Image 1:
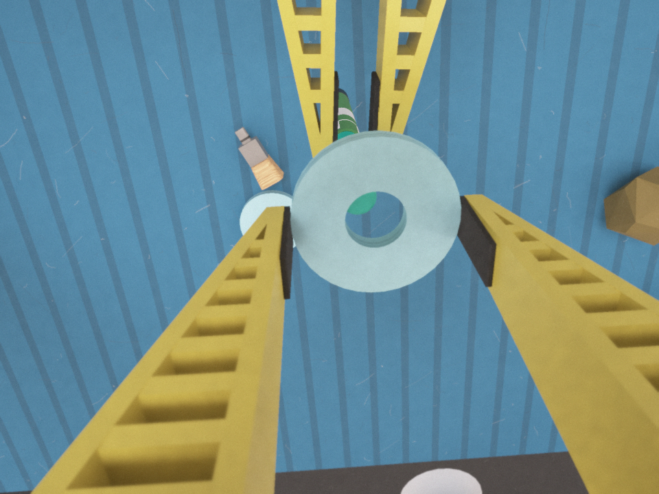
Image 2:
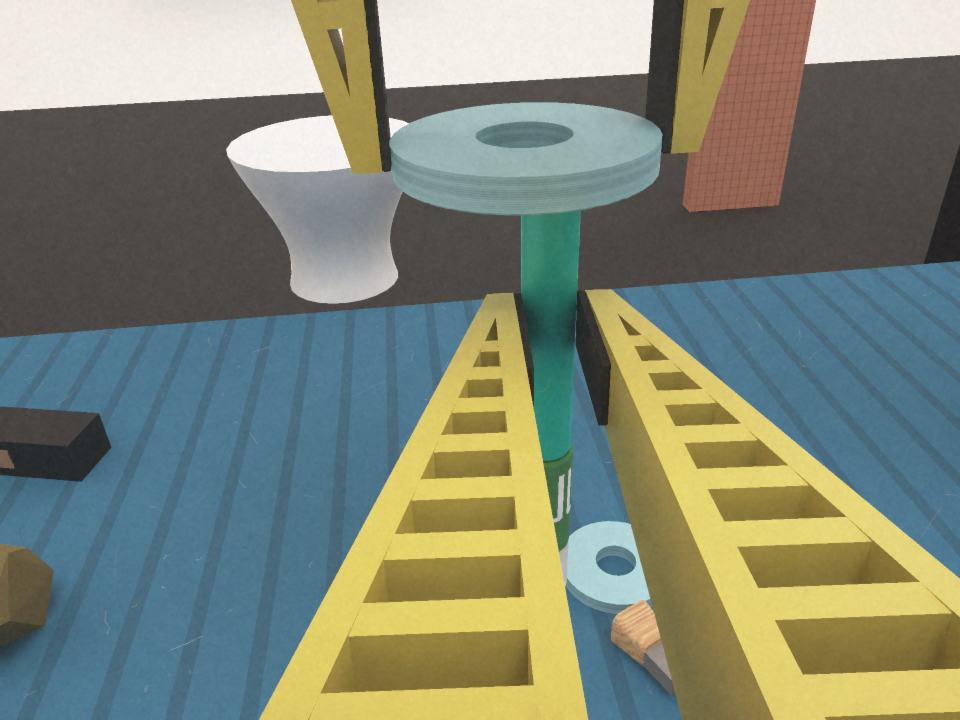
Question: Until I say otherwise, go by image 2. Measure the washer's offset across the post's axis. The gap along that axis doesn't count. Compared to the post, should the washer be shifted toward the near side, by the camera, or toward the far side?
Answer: Toward the near side, 2.6 mm.
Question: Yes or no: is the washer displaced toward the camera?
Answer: No
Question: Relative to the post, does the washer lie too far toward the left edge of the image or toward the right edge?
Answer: It lies too far toward the left edge.
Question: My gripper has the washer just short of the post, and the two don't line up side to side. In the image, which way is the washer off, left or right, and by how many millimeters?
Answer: Left, 4.0 mm
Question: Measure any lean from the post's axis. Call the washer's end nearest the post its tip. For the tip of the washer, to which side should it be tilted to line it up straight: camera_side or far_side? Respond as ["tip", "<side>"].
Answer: ["tip", "far_side"]
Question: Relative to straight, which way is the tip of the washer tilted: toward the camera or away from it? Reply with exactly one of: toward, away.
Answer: toward
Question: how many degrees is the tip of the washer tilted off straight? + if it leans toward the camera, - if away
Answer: +2°
